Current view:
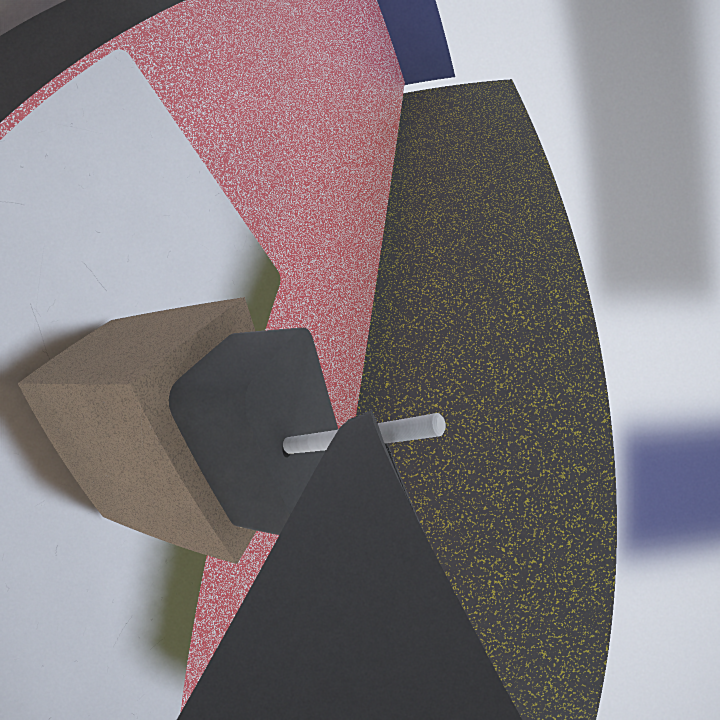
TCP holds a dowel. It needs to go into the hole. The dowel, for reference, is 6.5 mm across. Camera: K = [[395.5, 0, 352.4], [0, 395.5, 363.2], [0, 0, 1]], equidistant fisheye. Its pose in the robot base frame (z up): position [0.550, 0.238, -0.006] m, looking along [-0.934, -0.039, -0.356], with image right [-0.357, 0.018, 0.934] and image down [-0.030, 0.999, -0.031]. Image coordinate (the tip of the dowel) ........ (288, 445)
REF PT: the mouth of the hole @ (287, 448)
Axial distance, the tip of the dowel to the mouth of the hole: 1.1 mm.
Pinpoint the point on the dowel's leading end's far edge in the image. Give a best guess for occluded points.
(292, 445)
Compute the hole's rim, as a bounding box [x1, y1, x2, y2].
[282, 439, 291, 457]
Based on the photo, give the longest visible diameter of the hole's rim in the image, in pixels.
18 px
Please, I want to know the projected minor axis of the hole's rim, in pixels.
9 px
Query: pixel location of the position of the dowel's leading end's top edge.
(288, 439)
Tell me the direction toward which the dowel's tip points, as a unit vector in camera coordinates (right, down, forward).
[-0.72, 0.22, 0.65]
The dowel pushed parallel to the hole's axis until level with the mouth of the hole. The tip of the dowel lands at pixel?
(285, 445)
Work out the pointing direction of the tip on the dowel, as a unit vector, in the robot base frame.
[-0.36, 0.18, -0.92]
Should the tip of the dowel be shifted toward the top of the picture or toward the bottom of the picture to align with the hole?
down
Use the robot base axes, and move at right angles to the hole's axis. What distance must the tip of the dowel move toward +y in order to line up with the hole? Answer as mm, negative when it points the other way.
1.5
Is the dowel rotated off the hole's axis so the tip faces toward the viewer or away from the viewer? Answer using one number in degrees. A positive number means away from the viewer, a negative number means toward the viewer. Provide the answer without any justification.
23
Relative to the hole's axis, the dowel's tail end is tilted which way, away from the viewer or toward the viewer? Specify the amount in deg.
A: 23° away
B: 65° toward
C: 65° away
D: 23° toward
D
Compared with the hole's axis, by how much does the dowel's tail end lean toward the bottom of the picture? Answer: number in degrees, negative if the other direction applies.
-6
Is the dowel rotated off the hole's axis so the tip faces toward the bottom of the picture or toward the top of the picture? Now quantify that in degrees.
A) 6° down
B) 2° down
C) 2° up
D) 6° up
A
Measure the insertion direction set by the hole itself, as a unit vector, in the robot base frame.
[0.00, 0.00, -1.00]
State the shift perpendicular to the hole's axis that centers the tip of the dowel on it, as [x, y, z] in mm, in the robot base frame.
[-0.8, 1.5, 0.0]
